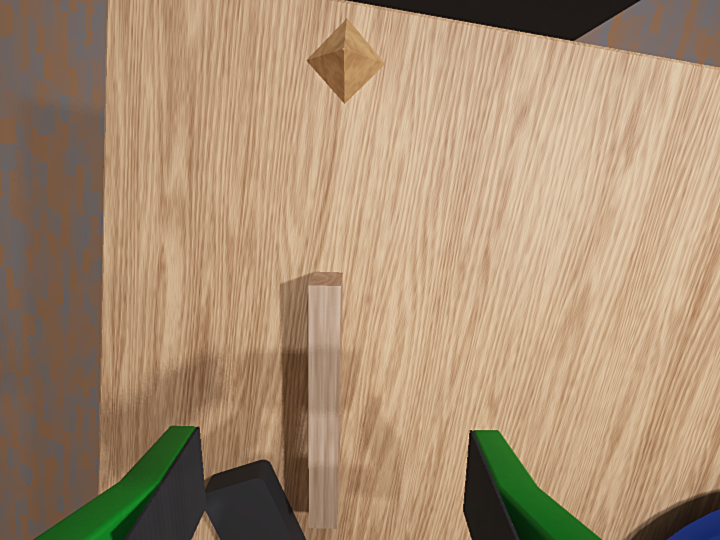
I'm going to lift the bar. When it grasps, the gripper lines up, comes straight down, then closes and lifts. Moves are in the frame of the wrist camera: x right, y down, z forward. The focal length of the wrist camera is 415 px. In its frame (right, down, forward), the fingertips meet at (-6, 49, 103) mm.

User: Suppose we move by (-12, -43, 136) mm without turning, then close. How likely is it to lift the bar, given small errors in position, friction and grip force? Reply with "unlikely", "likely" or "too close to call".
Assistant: likely

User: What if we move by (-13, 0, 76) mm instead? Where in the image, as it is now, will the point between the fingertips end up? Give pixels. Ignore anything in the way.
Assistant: (314, 384)

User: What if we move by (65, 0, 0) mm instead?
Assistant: (598, 469)
